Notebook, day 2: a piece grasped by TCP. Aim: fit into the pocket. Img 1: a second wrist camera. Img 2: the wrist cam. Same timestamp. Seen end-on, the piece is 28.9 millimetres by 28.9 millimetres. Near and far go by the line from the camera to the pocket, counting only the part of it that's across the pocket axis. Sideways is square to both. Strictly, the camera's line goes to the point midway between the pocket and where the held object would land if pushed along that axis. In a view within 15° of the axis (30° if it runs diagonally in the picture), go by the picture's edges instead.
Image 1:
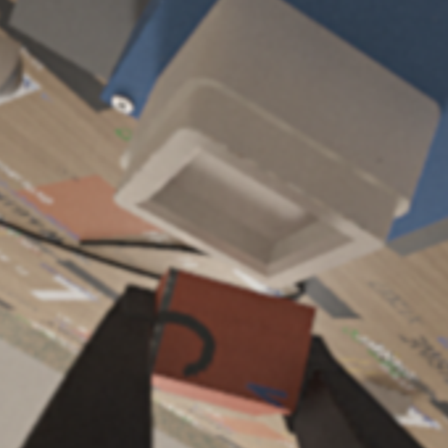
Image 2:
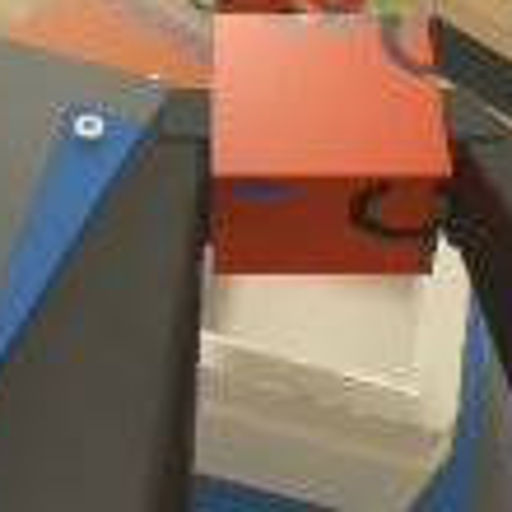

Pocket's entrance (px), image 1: [236, 221]
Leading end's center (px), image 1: [227, 299]
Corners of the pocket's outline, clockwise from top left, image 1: [144, 206], [201, 155], [342, 238], [264, 272]
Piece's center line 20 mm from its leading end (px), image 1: [204, 394]
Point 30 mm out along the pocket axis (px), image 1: [184, 350]
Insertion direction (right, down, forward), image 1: [0.37, -0.89, 0.26]
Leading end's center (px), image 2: [316, 192]
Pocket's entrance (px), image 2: [323, 259]
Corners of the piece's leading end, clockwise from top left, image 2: [214, 118], [409, 118], [431, 276], [212, 276]
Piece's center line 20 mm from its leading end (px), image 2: [324, 91]
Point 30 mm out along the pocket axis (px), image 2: [371, 141]
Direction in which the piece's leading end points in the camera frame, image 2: [0.00, 0.68, 0.73]
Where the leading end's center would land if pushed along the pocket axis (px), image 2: [294, 253]
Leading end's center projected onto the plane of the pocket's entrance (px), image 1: [255, 231]
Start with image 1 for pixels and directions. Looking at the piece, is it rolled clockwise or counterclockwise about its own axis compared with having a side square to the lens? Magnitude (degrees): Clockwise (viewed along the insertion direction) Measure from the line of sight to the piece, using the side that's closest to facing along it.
Clockwise, 10°
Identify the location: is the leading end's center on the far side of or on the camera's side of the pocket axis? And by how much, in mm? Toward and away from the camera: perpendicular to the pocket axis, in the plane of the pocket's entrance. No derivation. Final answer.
Far side, 1.1 mm
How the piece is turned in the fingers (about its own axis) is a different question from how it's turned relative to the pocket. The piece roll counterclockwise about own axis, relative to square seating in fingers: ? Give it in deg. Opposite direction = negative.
0
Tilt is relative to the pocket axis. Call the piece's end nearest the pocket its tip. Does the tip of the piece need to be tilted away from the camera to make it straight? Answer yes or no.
yes
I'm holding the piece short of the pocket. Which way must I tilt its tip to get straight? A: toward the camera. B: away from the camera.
B
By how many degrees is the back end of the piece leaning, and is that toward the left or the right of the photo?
8°, toward the right.
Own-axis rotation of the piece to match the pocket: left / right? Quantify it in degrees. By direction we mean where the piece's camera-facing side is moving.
Right, 12°
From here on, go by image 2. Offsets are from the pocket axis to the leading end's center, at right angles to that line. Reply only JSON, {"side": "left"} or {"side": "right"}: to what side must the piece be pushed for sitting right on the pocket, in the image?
{"side": "right"}
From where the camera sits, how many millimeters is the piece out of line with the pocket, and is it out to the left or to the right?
4.4 mm, to the left
